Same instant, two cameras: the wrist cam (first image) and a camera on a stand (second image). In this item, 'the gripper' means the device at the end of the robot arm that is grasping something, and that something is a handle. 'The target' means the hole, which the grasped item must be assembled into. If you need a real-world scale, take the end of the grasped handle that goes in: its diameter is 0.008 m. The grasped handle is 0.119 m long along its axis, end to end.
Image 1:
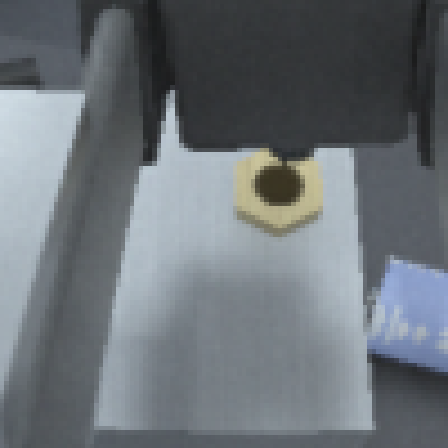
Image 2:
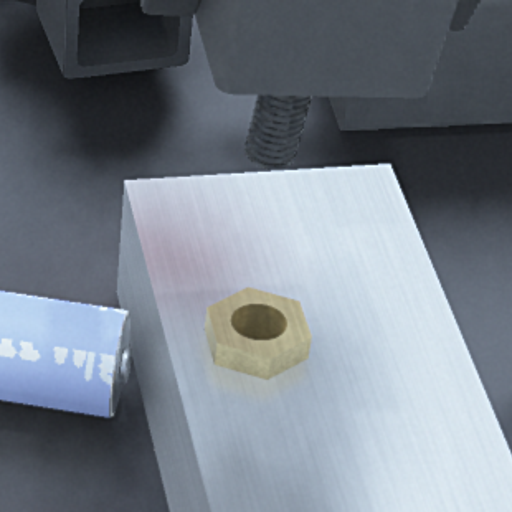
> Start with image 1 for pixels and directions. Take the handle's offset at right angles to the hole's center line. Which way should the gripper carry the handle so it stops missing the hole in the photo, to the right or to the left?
It should carry it to the left.

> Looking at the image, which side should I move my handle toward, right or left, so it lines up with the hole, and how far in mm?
Left, 1 mm

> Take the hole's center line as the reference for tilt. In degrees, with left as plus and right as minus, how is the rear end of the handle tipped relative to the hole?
+6°

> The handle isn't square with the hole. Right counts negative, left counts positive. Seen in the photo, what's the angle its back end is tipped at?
6°

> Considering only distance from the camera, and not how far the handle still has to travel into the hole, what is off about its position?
It is too close to the camera

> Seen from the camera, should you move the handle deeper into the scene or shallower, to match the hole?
Deeper

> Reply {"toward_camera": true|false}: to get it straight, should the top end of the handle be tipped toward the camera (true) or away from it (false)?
{"toward_camera": true}

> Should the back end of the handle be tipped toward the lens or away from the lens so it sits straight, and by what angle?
Toward the lens, 3°
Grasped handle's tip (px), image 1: [292, 144]
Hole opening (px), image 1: [278, 184]
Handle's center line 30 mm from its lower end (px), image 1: [289, 26]
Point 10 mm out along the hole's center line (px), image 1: [283, 158]
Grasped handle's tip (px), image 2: [269, 154]
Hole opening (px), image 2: [258, 321]
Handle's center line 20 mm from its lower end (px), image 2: [298, 45]
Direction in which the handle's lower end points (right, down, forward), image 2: [-0.10, 0.67, 0.73]
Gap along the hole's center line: 28 mm
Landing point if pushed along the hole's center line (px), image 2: [251, 294]
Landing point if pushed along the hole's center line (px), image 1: [279, 218]
